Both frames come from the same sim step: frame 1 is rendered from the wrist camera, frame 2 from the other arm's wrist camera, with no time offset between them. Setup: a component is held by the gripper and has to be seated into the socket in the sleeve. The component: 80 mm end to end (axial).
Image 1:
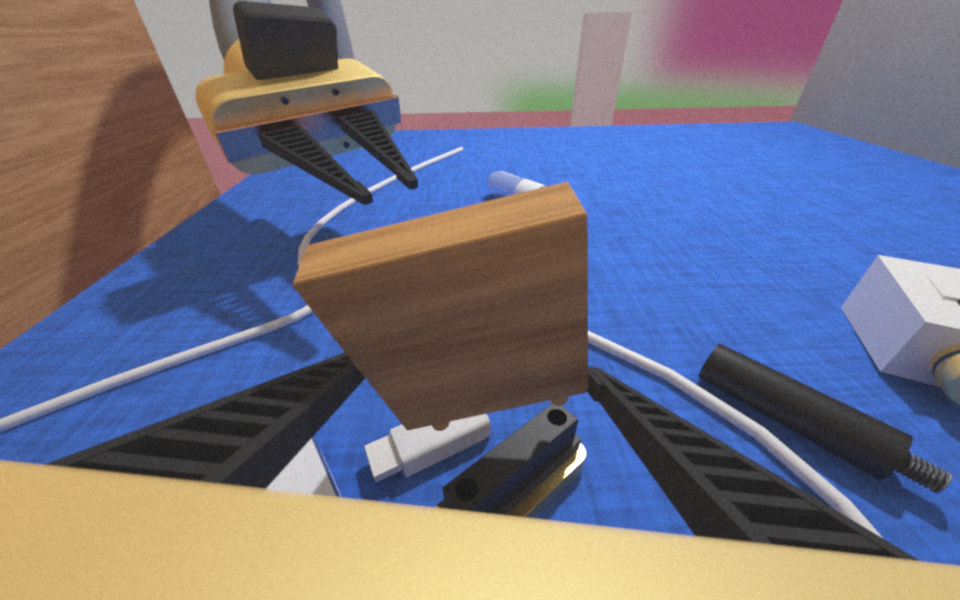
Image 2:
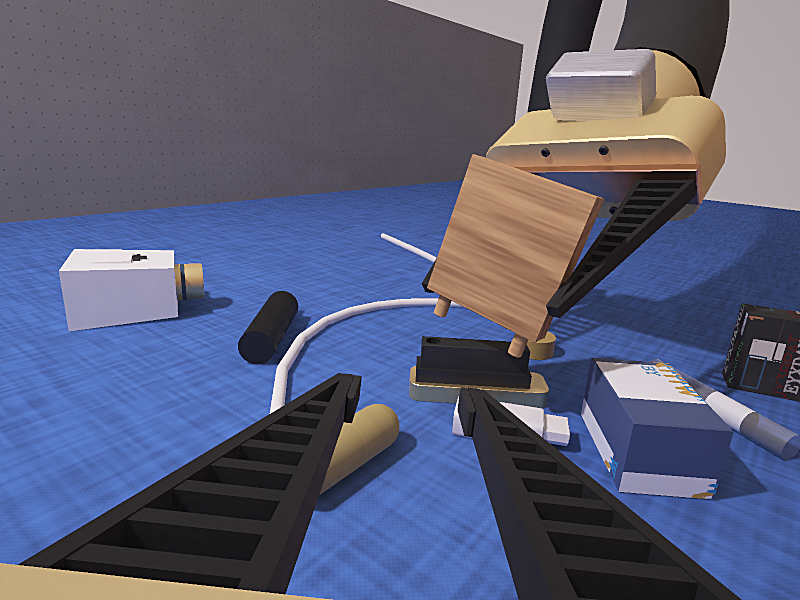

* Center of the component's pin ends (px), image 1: (499, 410)
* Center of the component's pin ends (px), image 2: (475, 334)
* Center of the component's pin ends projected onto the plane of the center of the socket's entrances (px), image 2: (473, 351)

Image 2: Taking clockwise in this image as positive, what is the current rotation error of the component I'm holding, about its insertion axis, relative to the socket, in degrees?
+33°
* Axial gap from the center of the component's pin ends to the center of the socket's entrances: 0.0097 m

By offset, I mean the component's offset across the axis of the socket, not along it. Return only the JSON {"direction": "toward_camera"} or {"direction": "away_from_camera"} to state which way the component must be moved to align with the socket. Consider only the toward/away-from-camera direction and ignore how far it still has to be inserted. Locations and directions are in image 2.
{"direction": "away_from_camera"}

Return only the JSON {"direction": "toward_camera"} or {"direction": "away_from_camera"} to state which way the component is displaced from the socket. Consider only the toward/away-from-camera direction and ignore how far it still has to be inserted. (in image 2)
{"direction": "toward_camera"}

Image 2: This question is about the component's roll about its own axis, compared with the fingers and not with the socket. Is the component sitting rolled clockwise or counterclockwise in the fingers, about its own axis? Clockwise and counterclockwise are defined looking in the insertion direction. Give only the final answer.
Counterclockwise
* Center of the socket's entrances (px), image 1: (515, 450)

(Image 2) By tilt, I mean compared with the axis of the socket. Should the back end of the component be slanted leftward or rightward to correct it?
It should be slanted leftward.
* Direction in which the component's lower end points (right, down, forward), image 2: [-0.30, 0.90, 0.31]
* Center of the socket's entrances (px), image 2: (475, 343)
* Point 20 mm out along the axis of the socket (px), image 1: (518, 415)
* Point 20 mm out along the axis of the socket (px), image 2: (478, 307)
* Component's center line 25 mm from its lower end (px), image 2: (493, 288)
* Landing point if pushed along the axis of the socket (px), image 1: (499, 426)

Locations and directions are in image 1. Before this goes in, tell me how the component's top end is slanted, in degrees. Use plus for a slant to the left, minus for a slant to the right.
+10°

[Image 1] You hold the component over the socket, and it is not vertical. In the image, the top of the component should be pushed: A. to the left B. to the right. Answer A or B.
B
